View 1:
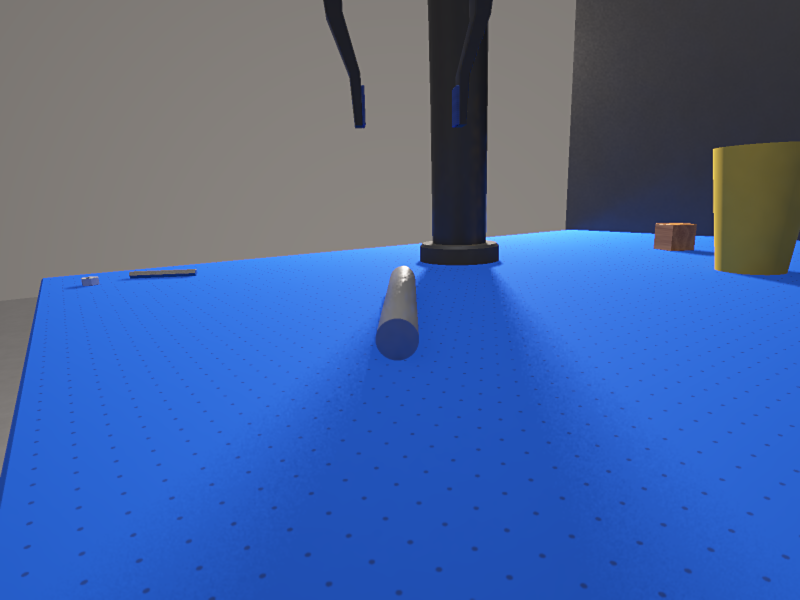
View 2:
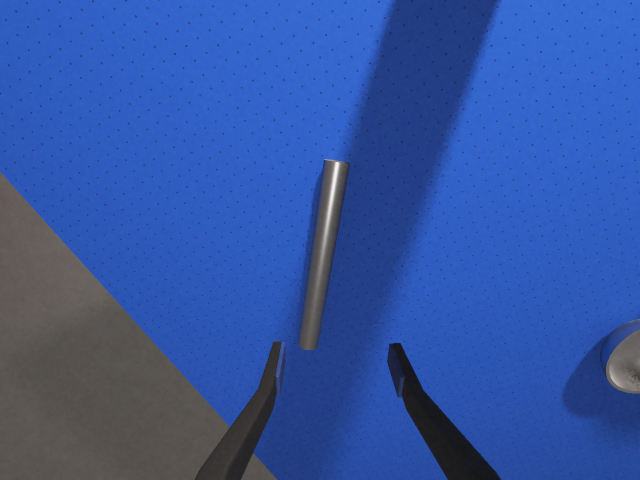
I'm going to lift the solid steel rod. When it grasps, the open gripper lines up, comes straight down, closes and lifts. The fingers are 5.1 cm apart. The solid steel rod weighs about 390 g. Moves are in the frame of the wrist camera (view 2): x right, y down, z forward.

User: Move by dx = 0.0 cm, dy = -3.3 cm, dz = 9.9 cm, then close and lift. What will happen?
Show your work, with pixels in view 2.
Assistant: Open fingertips: (299, 265) and (359, 266)
Their height above the table: 0.7 cm
Way in: clear.
The fingers overlap it by 1.3 cm from their tips.
Width at the pads: 1.9 cm
Once gripped, the pads press on it head-on.
Weight: about 390 g
Center of mass: (320, 262), 0.4 cm horizontally from the middle of where it's gripped
The pads can hold that.
Answer: It's held firmly, and lifts cleanly.

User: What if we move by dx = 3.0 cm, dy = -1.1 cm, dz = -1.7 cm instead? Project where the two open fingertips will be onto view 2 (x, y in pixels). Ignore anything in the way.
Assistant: (348, 341) and (465, 343)

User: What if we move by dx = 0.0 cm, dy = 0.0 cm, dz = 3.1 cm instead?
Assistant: (291, 330) and (375, 331)

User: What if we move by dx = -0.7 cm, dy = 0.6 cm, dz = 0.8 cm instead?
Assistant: (273, 356) and (370, 357)

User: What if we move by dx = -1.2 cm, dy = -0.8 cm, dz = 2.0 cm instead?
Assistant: (268, 323) and (358, 324)
